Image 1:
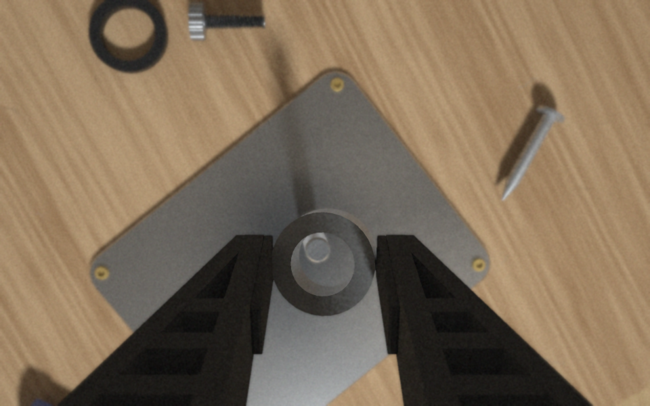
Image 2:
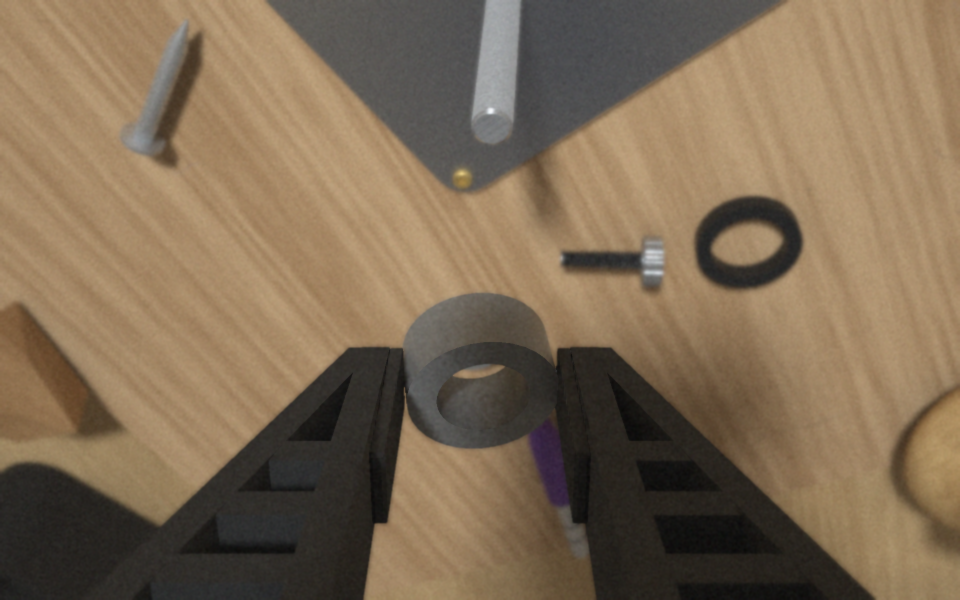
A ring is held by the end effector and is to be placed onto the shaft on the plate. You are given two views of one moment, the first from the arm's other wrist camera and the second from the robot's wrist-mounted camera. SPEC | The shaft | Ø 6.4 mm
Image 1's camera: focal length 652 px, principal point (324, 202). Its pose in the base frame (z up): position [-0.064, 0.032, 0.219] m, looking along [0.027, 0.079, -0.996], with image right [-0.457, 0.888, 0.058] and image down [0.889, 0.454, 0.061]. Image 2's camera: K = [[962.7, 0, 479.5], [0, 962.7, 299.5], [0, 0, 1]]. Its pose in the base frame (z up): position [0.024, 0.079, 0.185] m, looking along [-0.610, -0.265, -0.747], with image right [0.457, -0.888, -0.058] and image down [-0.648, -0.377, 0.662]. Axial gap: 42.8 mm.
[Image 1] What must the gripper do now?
Tilt the ring's tail end 10 degrees to the right, pivoting on its leading end. Shift the ring 4 mm toward the bottom of the picture. Then push it straight on.
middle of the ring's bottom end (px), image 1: (328, 256)
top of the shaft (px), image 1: (317, 250)
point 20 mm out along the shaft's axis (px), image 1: (322, 262)
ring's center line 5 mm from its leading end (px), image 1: (325, 261)
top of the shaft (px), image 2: (491, 128)
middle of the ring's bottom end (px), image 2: (474, 346)
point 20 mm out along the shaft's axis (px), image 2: (484, 206)
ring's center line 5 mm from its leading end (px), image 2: (479, 375)
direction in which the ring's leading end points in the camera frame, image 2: [-0.12, -0.65, 0.75]
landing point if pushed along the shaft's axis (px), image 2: (491, 153)
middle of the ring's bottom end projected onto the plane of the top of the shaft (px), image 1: (317, 232)

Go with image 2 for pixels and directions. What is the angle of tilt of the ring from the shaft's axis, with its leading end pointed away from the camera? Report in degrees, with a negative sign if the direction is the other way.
1
